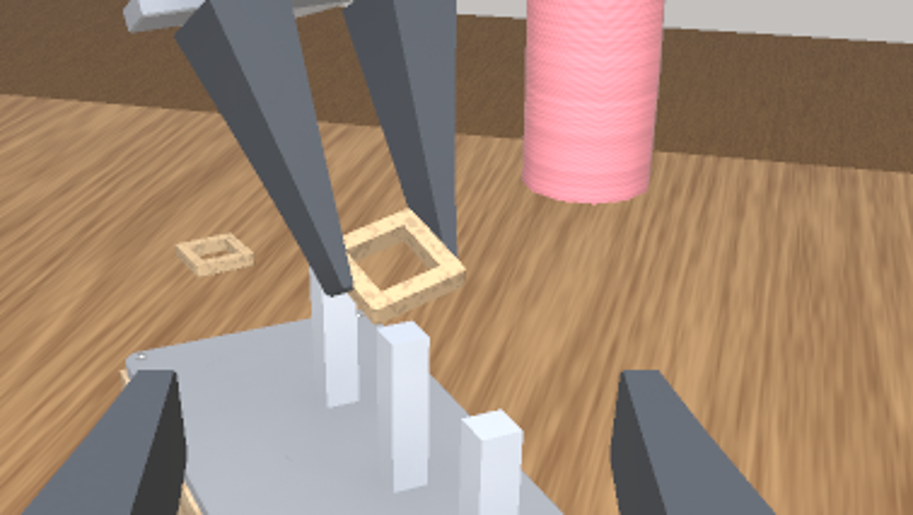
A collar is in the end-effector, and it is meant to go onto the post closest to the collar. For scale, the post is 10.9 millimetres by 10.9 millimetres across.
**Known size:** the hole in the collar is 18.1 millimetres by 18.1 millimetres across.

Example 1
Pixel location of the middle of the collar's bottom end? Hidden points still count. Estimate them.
(392, 273)
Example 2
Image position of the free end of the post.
(402, 332)
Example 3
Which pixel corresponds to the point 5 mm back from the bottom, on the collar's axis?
(392, 259)
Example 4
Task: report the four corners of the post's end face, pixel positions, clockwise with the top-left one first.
(376, 328), (412, 320), (429, 337), (392, 345)
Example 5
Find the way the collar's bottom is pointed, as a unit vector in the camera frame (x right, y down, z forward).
[0.00, 0.60, 0.80]
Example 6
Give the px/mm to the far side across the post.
1.7
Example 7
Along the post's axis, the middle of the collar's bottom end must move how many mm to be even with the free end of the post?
17.7 mm
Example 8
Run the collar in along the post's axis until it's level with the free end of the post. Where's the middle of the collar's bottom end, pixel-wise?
(393, 334)
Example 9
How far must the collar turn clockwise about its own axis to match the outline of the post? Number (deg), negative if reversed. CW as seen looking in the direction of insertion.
8
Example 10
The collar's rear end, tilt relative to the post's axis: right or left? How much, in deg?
0 degrees
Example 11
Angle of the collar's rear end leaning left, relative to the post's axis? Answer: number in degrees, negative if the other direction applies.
0
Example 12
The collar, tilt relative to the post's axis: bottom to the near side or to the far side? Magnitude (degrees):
20 degrees to the far side
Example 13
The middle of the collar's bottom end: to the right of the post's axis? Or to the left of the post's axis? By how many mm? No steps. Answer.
2.6 mm left
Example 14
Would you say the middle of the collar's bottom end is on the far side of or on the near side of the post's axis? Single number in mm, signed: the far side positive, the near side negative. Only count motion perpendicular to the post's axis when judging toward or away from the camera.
-0.7
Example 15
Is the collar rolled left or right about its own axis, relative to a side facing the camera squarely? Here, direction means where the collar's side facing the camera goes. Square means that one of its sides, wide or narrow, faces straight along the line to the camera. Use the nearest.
Right
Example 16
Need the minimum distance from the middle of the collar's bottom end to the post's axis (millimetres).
2.7
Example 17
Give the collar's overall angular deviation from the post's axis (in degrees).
20
